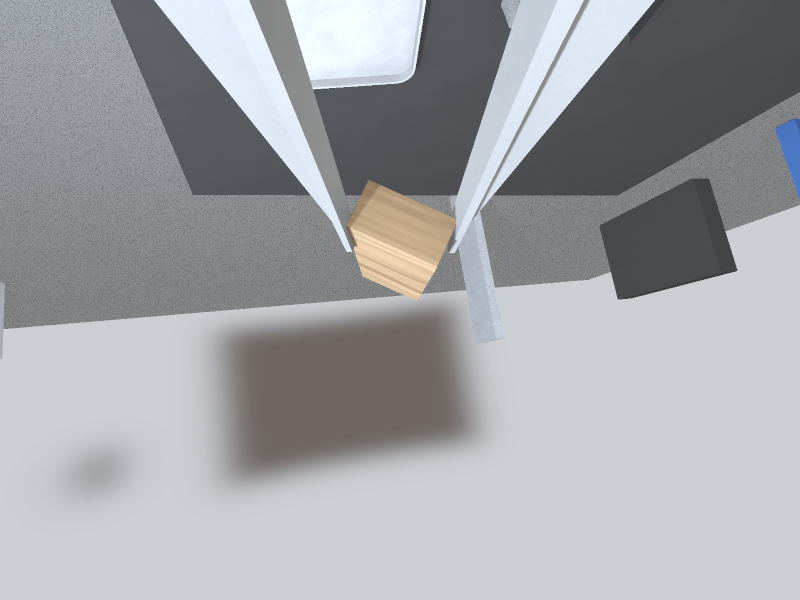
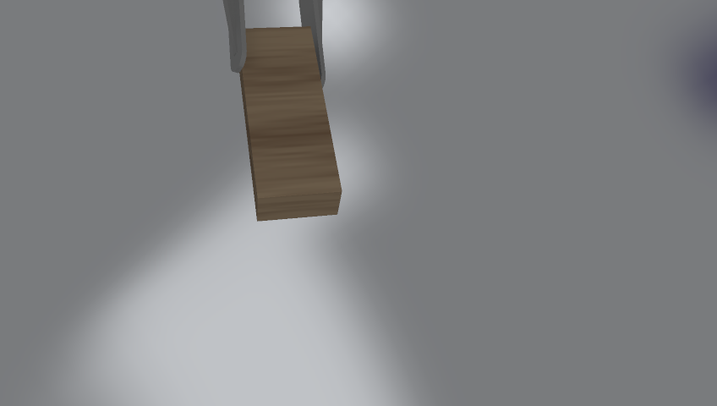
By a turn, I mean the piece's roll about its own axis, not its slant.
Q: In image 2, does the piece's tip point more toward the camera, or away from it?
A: Toward

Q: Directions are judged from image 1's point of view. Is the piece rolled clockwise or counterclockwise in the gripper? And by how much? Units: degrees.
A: Clockwise, 23.8 deg

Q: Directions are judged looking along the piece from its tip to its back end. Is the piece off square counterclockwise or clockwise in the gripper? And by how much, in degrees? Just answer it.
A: Counterclockwise, 23.8 deg

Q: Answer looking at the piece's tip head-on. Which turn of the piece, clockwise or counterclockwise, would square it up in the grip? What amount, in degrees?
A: Clockwise, 23.8 deg

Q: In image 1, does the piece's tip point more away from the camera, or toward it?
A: Away

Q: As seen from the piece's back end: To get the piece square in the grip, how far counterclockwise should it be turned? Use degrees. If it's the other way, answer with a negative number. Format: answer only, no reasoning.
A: 23.8
